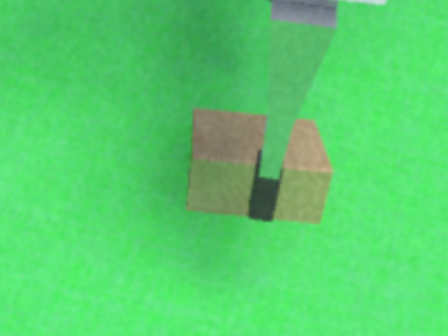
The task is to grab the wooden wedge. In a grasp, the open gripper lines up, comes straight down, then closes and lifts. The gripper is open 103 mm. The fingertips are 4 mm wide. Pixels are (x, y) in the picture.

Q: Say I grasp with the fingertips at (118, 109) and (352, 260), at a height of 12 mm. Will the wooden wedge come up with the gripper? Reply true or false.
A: false
